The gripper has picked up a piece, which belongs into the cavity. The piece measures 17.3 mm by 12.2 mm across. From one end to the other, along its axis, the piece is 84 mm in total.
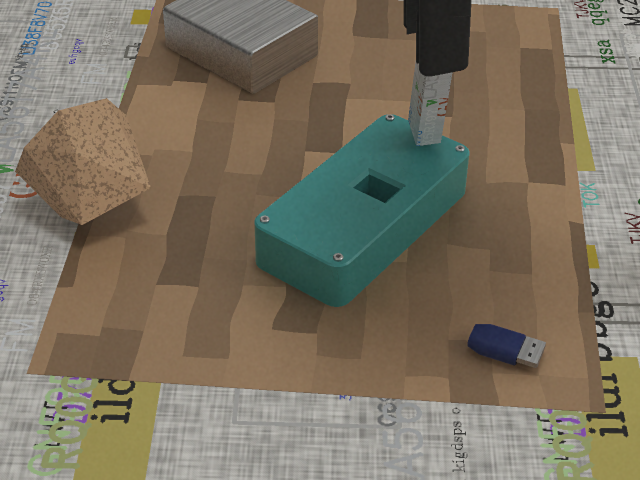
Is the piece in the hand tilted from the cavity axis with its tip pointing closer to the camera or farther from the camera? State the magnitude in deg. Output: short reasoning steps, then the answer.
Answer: If it were straight, the piece would be seen about 54° from end-on
It's seen about 41° from end-on
Its rear end leans 54 - 41 = 13° closer to the camera, so its tip points farther from the camera
=> farther, 13°
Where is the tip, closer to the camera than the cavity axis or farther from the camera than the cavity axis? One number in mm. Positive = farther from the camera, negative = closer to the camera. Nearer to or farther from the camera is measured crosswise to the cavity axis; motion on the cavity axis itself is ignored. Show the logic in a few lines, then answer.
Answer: Tip at (424, 132), cavity at (376, 185)
Gap along the axis ≈ 4.4 mm
Pushed straight in, it lands at (423, 139)
Its miss has a component of 48.1 px farther from the camera
Scale that way ≈ 1.27 px/mm
Offset = 48.1 / 1.27 = 37.9 mm
=> +37.9
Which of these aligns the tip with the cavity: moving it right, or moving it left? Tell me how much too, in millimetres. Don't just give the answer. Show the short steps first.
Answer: Tip at (424, 132), cavity at (376, 185)
Gap along the axis ≈ 4.4 mm
Pushed straight in, it lands at (423, 139)
Its miss has a component of 43.6 px right
Scale that way ≈ 2.07 px/mm
Offset = 43.6 / 2.07 = 21.1 mm
=> left, 21.1 mm
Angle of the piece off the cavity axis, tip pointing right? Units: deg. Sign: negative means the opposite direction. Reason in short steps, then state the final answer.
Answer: Tip at (424, 132)
30 mm back along its center line: (430, 90)
If it were straight, that would be at (428, 81)
The difference has a component of 2.6 px right
At about 2.12 px/mm, that's 2.6 / 2.12 = 1.2 mm
Its rear end leans asin(1.2 / 30) = 2° that way, so its tip points left
=> -2
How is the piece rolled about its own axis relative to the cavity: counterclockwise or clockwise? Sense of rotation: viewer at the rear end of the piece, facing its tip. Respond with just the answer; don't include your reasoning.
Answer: clockwise
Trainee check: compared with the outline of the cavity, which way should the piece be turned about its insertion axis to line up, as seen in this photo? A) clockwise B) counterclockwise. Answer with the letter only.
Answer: B
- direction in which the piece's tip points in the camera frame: [-0.03, 0.59, 0.81]
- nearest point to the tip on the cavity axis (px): (377, 177)
